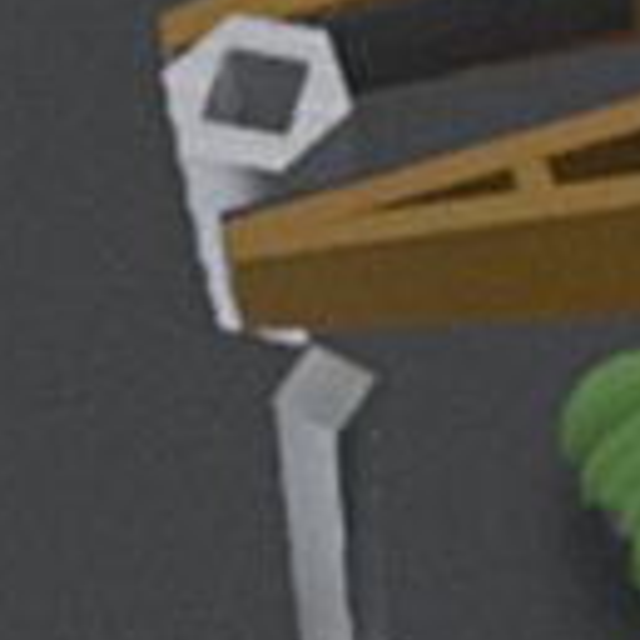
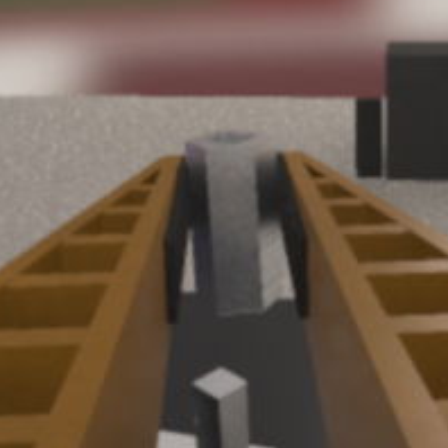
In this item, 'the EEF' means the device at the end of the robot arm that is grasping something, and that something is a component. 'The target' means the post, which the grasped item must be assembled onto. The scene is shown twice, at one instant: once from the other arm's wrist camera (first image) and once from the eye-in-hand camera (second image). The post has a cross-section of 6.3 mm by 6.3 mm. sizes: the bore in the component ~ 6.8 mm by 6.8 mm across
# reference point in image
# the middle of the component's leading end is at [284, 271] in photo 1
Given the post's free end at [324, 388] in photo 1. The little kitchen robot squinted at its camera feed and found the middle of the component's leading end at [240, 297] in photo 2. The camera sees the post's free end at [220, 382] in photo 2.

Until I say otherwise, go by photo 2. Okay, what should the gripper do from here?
Tilt the component's top 2° toward the viewer, pivoting on its bottom. Roll it 16° clockwise, as seen from its top. Shift the component 4 mm to the left and 2 mm toward the viewer. Then push it straight on.
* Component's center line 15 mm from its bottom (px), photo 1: [268, 172]
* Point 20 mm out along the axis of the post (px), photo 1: [314, 261]
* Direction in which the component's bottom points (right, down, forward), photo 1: [0.09, 0.53, 0.84]
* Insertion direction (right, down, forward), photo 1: [0.07, 0.57, 0.82]
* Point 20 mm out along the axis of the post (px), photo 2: [215, 265]
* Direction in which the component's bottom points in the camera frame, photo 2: [0.07, 0.99, 0.13]
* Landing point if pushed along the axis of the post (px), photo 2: [242, 375]
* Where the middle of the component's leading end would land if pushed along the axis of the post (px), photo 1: [292, 357]
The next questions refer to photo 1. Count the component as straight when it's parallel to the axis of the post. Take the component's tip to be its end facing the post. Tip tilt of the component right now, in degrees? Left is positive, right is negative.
-2°
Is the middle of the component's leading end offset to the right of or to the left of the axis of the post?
Left
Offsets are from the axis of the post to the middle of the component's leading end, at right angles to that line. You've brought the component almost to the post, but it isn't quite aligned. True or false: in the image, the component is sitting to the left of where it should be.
True
